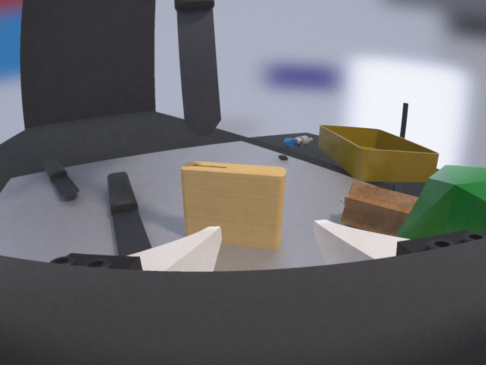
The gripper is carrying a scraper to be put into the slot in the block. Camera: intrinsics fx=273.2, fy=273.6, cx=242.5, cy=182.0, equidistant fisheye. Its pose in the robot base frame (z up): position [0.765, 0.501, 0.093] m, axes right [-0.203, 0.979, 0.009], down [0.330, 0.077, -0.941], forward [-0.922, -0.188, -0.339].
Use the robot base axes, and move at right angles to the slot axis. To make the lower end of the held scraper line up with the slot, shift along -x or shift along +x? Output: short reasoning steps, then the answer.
Move right ≈ 2.1 mm, along [-0.33, 0.94, 0.00]
Move farther from the camera ≈ 6.5 mm, along [-0.94, -0.33, 0.00]
x: 2.1 × -0.33 + 6.5 × -0.94 = -6.8 mm
Answer: -x
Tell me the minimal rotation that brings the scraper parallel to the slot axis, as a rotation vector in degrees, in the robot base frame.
[-6, 3, 0]
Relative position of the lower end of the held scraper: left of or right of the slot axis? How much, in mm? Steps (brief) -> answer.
Tip at (204, 136), slot at (208, 166)
Gap along the axis ≈ 19.1 mm
Pushed straight in, it lands at (205, 169)
Its miss has a component of 3.7 px left
Scale that way ≈ 1.73 px/mm
Offset = 3.7 / 1.73 = 2.1 mm
Answer: Left, 2.1 mm
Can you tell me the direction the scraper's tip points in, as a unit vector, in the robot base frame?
[0.06, 0.10, -0.99]
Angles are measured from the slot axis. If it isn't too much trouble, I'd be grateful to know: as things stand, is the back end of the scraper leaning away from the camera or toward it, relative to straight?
Away
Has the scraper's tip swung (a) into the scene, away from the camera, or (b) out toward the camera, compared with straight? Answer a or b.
b
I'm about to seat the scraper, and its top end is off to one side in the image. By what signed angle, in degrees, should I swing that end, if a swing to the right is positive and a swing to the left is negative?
4°
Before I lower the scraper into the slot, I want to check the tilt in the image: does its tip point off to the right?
Yes
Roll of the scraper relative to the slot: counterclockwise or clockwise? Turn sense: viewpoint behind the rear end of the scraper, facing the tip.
Counterclockwise
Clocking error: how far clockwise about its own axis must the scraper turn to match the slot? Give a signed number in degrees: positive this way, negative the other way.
19
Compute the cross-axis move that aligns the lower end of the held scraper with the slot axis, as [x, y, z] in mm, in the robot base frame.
[-6.9, -0.2, 0.0]
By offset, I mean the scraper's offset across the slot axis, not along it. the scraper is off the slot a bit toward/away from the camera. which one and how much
toward, 6.5 mm
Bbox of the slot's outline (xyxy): [191, 164, 226, 168]
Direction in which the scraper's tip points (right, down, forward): [0.07, 0.96, 0.27]
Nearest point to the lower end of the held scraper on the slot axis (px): (208, 133)
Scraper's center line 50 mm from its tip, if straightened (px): (203, 44)
